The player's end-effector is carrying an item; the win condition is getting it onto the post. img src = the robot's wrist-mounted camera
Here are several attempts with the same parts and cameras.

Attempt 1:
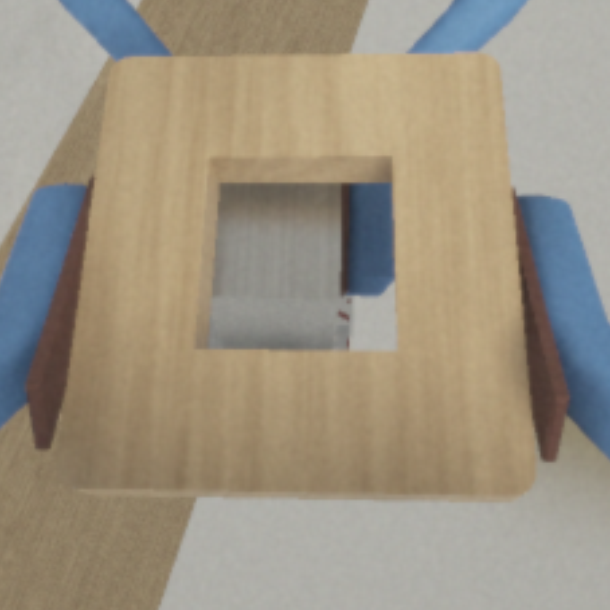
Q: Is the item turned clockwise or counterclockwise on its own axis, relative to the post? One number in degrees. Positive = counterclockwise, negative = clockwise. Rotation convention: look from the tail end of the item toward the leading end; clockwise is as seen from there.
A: 0
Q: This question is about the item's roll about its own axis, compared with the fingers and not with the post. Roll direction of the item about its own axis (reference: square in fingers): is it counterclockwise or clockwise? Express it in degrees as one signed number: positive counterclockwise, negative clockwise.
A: 0
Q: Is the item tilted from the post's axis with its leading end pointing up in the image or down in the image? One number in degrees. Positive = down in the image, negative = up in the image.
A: 2
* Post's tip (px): (275, 230)
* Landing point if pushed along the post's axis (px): (303, 280)

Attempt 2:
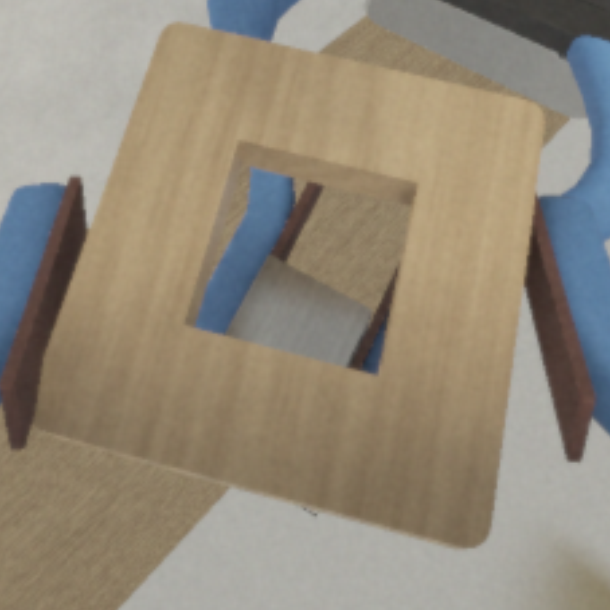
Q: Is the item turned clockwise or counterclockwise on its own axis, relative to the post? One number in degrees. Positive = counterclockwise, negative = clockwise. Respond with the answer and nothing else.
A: 14
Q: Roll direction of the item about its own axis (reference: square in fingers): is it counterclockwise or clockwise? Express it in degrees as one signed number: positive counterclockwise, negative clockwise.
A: -13
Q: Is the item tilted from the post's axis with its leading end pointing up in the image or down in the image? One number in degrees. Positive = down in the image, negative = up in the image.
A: -2
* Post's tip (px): (292, 335)
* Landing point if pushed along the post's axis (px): (302, 316)

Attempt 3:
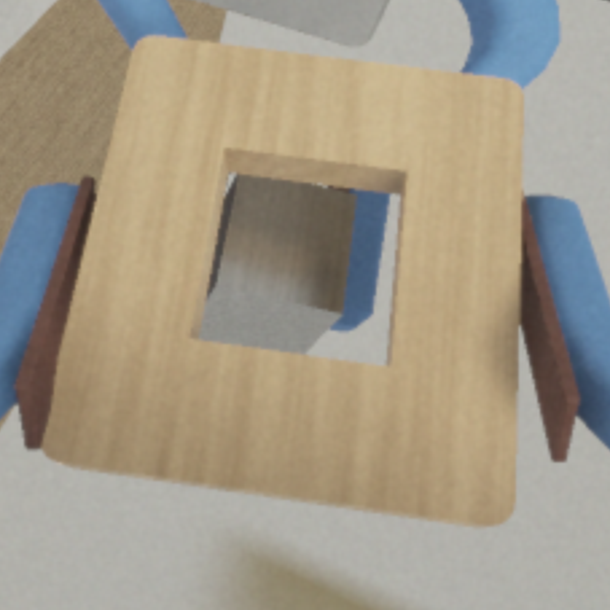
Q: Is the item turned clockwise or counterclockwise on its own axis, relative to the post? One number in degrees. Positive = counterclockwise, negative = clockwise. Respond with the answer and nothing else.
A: 2
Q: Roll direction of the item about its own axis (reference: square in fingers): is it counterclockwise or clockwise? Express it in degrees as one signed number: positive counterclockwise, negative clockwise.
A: -6
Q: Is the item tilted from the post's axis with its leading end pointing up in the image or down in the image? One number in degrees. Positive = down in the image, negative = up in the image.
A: -6
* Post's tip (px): (290, 237)
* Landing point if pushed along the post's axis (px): (284, 294)

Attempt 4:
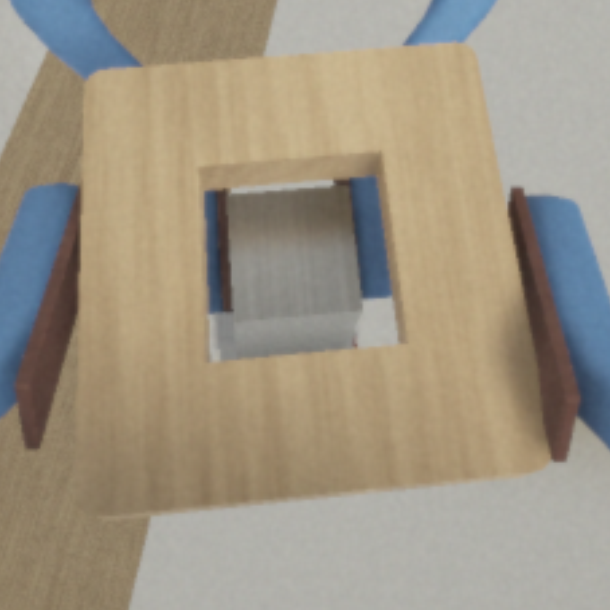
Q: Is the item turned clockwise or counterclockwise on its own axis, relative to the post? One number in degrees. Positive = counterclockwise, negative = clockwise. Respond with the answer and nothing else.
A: 0
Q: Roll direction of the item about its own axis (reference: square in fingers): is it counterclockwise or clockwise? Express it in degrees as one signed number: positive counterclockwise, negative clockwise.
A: 6
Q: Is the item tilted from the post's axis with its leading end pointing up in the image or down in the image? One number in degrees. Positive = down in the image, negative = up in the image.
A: 1
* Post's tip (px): (293, 251)
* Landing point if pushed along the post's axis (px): (295, 290)

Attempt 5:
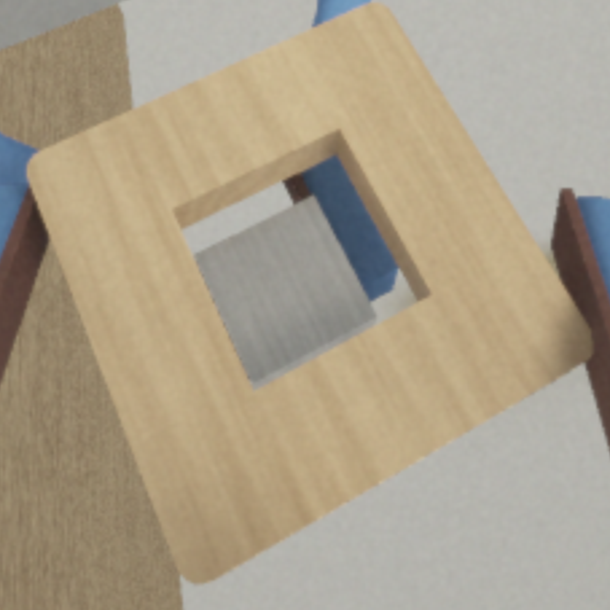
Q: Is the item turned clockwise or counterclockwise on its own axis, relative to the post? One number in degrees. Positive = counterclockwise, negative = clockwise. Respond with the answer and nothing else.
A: 0
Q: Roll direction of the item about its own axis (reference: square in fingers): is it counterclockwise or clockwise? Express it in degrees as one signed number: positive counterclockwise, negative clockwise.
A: 28
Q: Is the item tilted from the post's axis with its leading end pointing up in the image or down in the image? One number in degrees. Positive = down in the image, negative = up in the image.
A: 0
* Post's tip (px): (284, 285)
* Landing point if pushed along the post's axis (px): (298, 275)

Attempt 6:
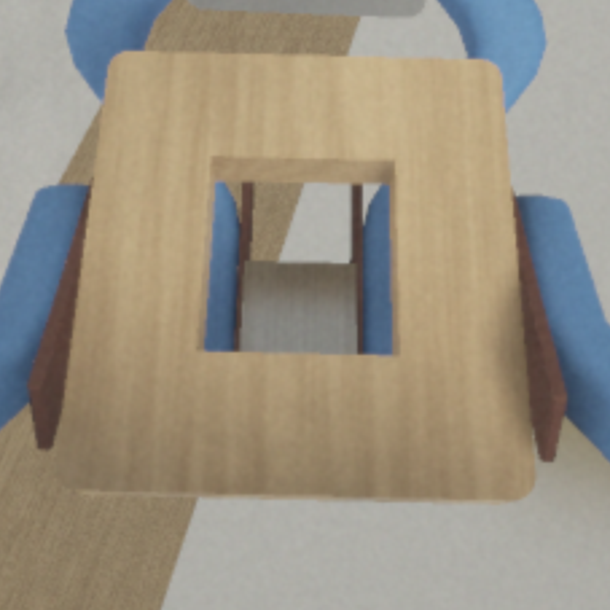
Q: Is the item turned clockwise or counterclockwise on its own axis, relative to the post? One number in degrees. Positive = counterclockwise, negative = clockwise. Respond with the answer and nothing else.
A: 0
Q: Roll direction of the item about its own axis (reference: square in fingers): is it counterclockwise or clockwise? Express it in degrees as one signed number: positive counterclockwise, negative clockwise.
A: 0
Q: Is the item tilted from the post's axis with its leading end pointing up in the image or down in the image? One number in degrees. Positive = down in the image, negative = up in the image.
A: 0
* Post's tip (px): (299, 320)
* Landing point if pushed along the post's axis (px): (299, 320)

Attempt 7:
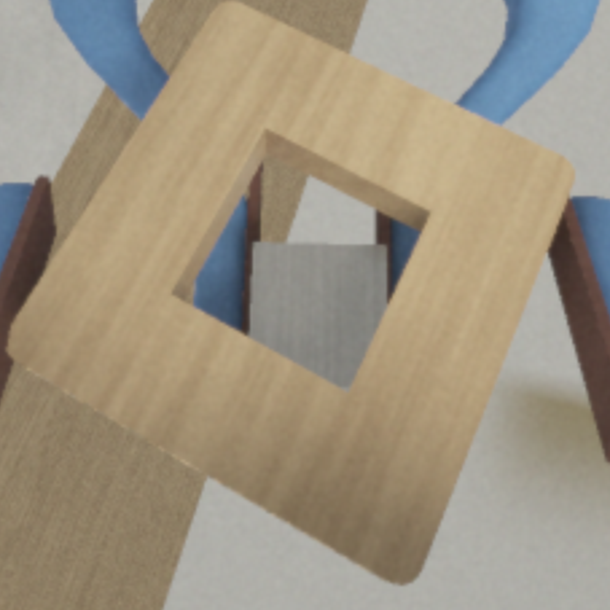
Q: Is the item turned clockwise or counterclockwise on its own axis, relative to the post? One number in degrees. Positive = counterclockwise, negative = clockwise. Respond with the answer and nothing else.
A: -26
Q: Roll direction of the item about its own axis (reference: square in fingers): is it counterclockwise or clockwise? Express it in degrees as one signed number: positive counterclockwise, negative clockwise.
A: -26
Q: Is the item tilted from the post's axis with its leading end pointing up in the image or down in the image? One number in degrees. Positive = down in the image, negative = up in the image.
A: -1
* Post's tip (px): (319, 312)
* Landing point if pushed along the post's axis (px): (302, 278)

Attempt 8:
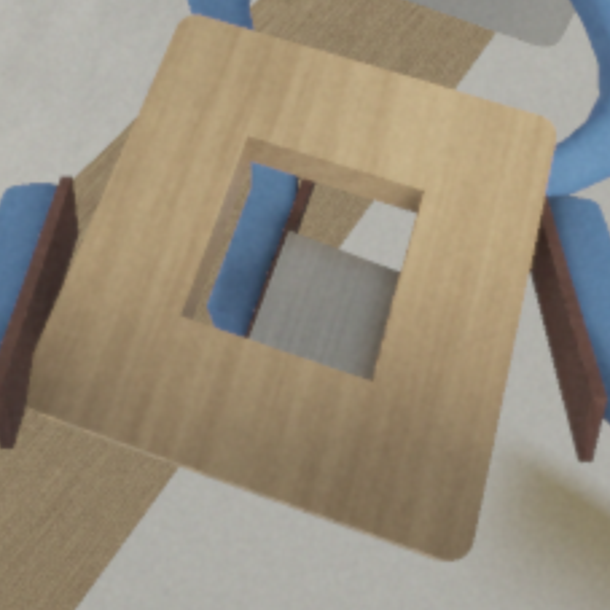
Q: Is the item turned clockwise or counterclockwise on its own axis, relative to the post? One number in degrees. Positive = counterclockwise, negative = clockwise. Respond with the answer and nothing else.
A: 2
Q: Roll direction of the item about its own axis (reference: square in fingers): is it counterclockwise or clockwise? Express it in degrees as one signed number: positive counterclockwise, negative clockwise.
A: -17
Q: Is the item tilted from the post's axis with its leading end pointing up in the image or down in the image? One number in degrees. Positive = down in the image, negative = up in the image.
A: 1
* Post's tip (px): (327, 314)
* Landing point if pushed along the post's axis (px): (302, 290)
